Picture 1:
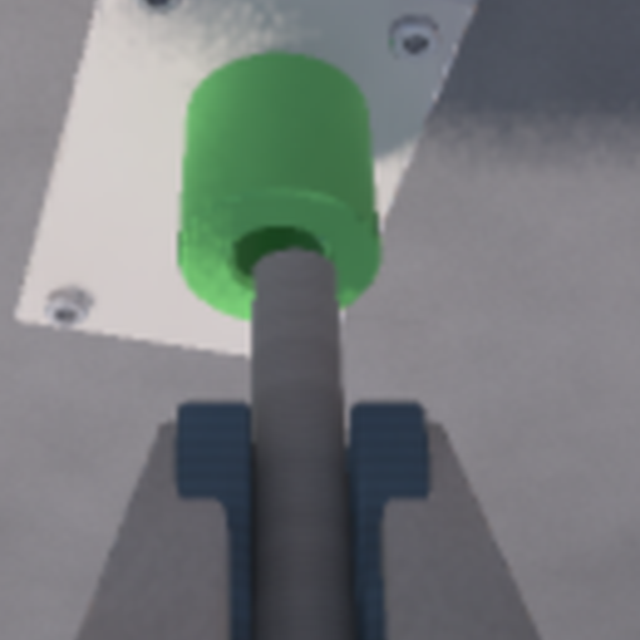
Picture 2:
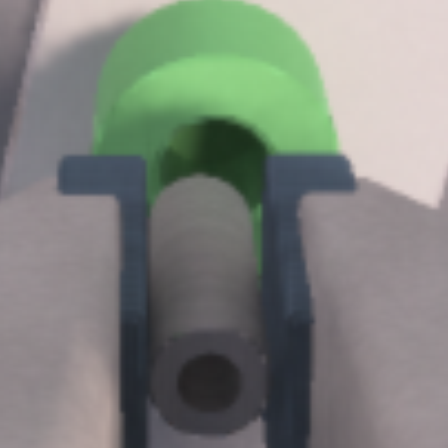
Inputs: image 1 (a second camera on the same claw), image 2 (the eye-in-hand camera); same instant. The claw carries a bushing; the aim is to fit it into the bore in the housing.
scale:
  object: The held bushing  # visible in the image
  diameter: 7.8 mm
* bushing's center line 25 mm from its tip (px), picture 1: (303, 616)
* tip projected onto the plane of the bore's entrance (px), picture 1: (293, 242)
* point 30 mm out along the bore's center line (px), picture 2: (231, 354)
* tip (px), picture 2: (200, 224)
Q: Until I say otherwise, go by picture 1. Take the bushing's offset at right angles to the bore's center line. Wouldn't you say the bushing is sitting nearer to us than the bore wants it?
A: Yes
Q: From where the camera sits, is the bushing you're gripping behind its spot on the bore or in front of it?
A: In front
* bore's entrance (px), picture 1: (279, 261)
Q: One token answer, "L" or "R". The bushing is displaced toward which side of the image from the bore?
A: R
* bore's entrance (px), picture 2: (216, 176)
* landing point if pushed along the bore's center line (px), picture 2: (199, 208)
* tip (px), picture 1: (294, 275)
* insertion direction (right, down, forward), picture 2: [0.00, -0.40, 0.92]
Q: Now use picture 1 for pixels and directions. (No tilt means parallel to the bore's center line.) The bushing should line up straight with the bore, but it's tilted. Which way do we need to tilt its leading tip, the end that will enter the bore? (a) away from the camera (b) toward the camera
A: a
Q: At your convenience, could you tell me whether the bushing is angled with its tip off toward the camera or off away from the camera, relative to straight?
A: Toward
